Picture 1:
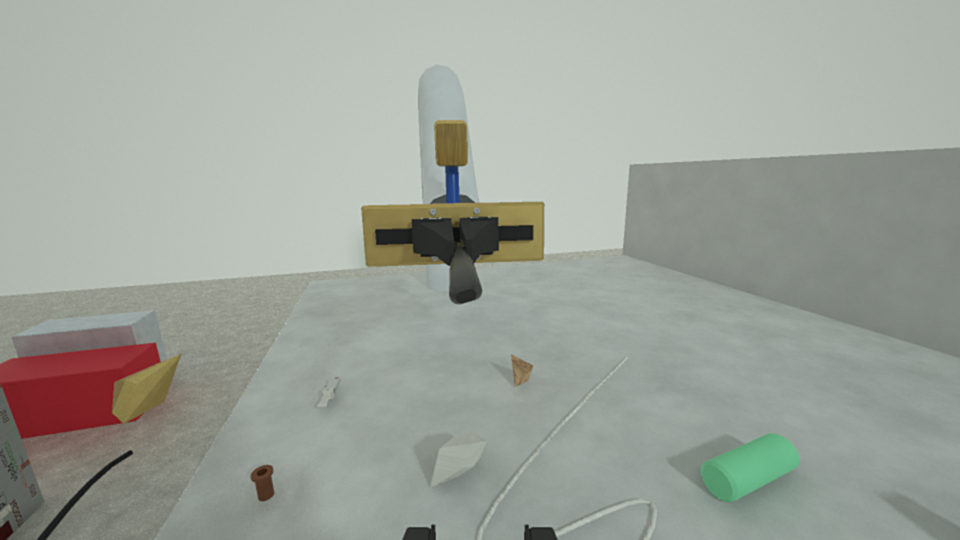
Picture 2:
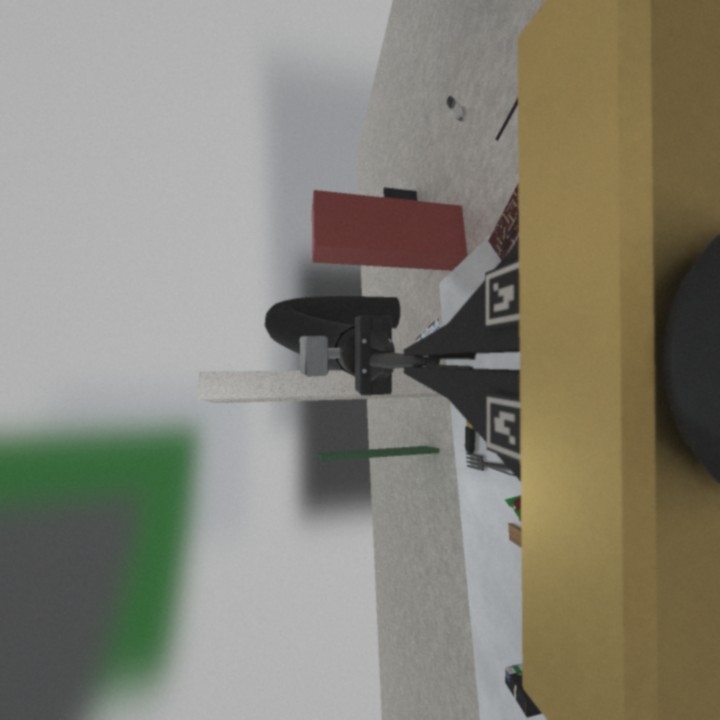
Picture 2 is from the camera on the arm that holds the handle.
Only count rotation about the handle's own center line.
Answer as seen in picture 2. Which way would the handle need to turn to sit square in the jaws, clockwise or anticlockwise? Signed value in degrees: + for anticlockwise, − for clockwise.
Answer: 14
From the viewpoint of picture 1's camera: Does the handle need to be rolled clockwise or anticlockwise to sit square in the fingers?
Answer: clockwise
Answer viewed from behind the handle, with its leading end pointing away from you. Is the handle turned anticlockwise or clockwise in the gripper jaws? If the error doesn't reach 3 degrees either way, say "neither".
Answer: clockwise
